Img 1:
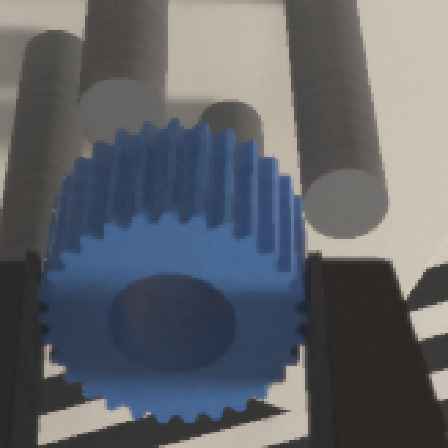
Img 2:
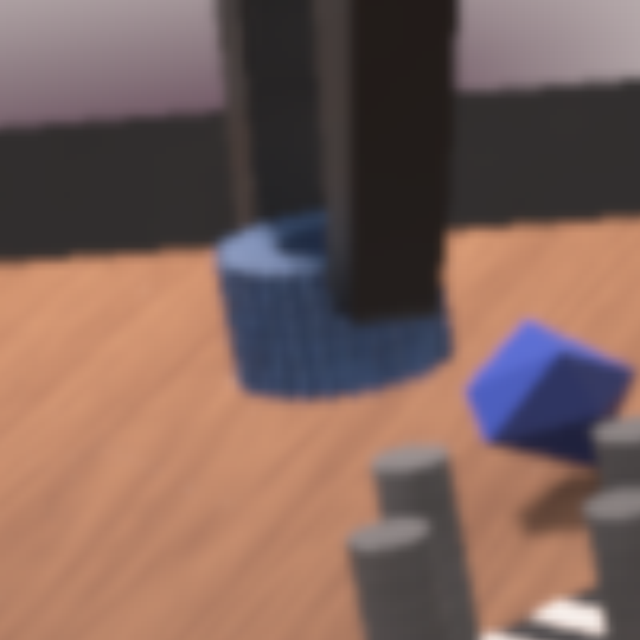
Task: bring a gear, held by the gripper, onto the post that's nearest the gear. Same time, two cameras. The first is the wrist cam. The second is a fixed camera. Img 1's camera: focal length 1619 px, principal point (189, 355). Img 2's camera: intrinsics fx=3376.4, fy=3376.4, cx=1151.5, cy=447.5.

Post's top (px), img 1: (121, 117)
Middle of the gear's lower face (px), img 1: (178, 226)
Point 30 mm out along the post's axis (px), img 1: (111, 274)
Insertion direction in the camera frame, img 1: [0.00, -0.65, 0.76]
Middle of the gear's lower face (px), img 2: (346, 365)
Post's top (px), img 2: (387, 533)
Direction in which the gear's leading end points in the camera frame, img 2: [0.08, 0.93, 0.36]
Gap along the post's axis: 20.6 mm
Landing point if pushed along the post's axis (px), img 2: (375, 518)
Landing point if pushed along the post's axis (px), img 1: (179, 122)
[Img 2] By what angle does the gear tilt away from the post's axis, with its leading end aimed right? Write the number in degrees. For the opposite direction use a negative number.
-1
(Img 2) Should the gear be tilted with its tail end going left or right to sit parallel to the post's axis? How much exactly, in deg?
1° left
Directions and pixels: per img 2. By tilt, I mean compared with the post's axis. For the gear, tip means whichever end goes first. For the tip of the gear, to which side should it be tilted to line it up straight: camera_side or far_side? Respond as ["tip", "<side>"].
["tip", "camera_side"]
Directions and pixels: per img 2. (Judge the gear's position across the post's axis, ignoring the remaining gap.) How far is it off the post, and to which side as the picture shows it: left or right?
1.1 mm to the left
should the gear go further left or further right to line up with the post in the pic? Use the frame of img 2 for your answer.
further right
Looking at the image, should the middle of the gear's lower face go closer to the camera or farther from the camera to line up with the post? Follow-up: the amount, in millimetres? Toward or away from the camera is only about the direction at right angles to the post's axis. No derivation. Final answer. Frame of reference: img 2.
6.8 mm closer
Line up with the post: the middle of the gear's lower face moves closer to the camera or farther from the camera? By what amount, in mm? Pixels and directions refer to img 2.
6.8 mm closer
